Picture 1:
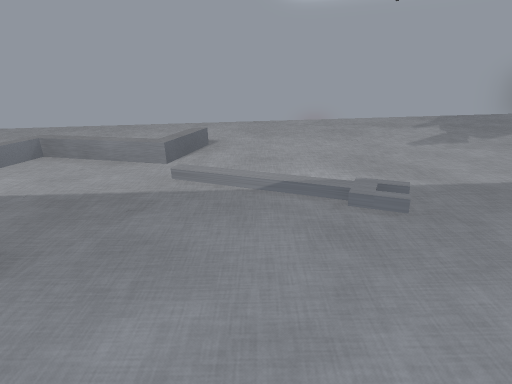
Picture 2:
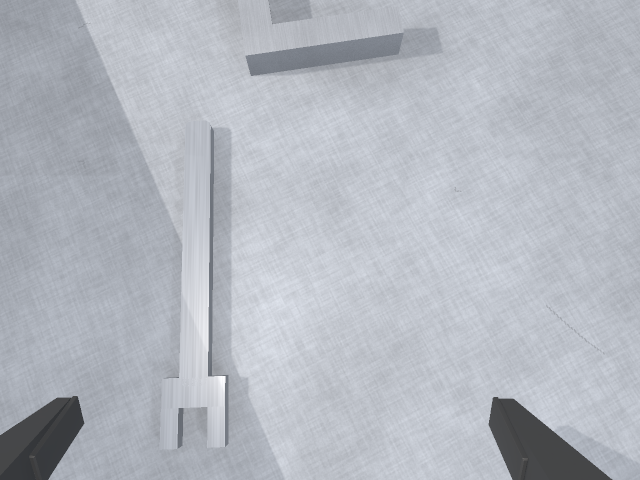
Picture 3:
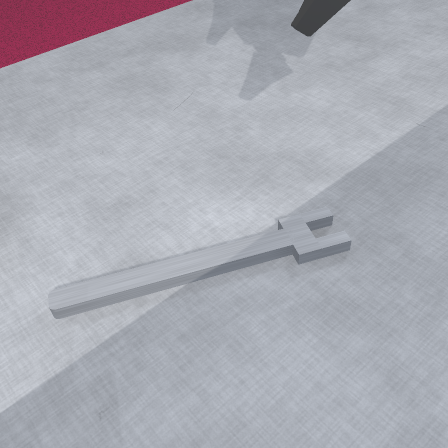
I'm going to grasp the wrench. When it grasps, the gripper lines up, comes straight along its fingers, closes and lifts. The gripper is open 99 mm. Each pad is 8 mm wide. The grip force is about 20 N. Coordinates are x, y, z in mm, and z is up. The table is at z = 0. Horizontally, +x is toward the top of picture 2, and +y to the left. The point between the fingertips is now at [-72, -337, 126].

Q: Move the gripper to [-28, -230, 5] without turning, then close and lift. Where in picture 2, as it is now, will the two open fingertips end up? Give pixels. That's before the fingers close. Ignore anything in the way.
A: [2, 290] and [194, 290]

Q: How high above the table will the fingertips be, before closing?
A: 5 mm

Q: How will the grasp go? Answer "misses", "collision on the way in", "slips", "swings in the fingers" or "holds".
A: collision on the way in
